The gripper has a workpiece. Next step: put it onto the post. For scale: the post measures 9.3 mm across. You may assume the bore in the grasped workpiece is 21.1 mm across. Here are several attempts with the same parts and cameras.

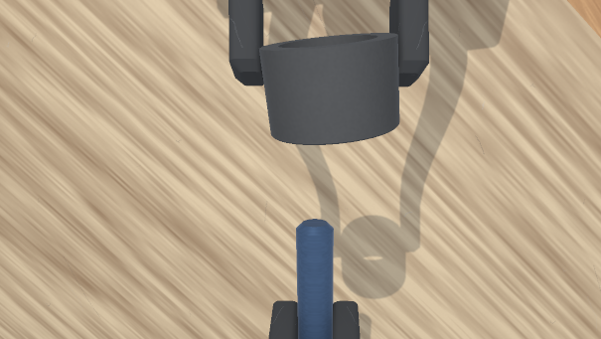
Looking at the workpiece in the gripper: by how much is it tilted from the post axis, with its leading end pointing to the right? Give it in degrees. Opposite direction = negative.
5
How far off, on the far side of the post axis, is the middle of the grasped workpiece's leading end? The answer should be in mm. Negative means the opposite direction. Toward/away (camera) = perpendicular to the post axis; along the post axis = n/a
0

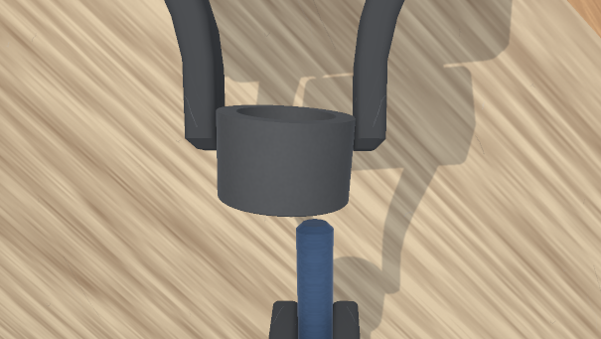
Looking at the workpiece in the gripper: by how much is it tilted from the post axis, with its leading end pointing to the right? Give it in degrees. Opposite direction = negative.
-4
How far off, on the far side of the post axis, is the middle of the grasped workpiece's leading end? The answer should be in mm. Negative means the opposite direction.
-7

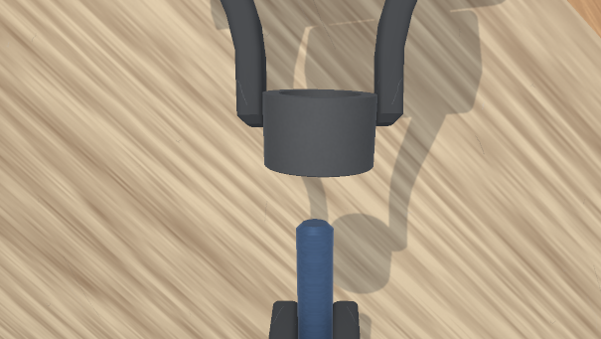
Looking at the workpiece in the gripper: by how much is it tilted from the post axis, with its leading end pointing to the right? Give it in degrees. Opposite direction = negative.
-1
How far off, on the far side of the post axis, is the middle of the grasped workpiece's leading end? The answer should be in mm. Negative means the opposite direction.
17

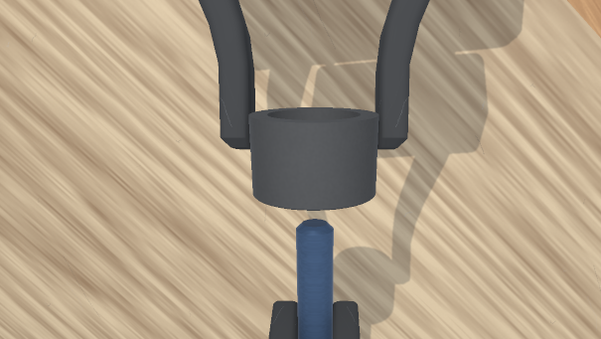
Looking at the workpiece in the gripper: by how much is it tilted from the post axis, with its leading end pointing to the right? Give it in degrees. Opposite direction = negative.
0
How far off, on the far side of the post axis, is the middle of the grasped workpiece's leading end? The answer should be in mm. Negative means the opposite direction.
0

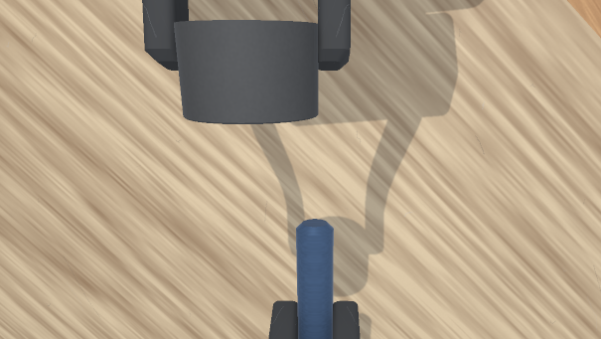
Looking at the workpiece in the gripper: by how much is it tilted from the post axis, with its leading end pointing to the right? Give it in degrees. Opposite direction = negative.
0
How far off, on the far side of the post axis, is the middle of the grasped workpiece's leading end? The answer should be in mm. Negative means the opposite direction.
-2

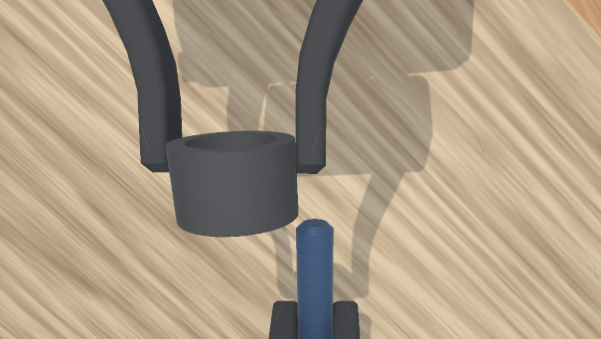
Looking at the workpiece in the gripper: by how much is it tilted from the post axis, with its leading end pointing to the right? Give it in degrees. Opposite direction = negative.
2

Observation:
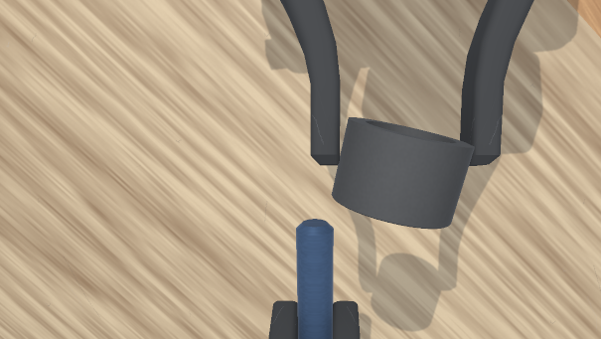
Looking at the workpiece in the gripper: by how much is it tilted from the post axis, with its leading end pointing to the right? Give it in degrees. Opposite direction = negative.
-12

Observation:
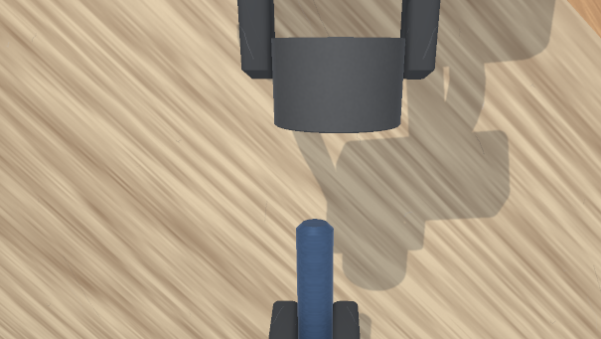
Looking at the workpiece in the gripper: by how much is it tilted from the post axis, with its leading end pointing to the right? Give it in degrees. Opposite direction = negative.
0
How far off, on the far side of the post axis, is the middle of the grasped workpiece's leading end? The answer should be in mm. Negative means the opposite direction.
3
